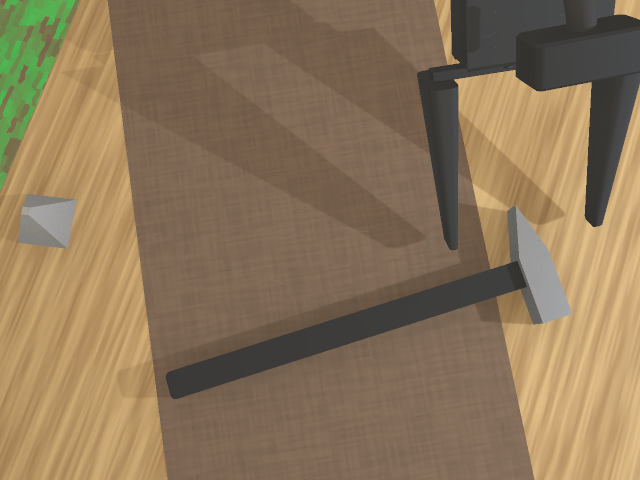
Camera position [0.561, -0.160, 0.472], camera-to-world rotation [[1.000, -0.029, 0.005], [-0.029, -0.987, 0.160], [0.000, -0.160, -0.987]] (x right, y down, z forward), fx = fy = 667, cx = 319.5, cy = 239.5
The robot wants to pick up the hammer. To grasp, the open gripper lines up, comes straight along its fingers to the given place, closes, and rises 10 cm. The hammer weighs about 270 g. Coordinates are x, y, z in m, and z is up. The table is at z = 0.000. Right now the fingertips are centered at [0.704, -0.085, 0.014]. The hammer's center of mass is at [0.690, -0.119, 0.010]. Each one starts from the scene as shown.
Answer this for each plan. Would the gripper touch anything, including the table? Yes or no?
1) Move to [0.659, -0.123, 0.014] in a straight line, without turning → Yes
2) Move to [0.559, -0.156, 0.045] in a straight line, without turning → Yes
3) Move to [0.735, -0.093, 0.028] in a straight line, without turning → No
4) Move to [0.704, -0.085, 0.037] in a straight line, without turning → No
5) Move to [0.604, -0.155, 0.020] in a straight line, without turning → Yes
